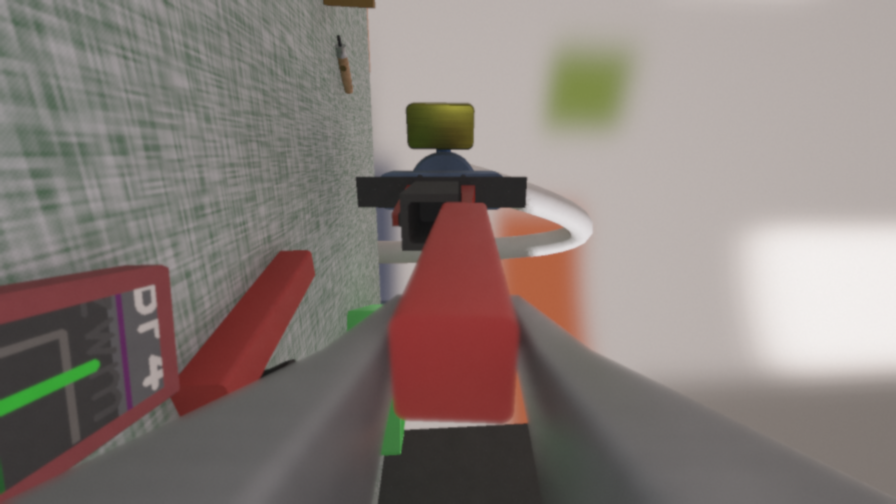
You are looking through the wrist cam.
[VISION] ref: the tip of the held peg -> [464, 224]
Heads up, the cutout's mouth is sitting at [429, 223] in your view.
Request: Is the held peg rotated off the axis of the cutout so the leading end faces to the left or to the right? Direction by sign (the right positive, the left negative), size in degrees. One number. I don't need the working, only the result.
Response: +2
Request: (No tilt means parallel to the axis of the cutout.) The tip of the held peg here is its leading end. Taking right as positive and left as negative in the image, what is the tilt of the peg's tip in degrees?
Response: 2°
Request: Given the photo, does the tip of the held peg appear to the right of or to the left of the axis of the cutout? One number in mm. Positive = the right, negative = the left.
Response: +15.8
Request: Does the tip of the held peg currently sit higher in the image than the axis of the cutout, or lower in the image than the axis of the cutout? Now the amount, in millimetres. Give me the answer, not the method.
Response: Higher, 1.5 mm
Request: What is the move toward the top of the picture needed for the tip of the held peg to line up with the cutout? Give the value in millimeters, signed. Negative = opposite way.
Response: -1.5
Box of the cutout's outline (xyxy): [407, 201, 450, 243]
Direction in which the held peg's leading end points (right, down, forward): [0.04, -0.30, 0.95]
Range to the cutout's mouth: 16.0 cm
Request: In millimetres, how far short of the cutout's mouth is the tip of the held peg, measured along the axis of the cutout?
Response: Hard to tell from nearly end-on: about 0 to 15 mm. A side view would settle it.
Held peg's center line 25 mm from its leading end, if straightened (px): [465, 239]
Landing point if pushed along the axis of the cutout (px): [463, 220]
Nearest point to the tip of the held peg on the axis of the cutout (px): [427, 227]
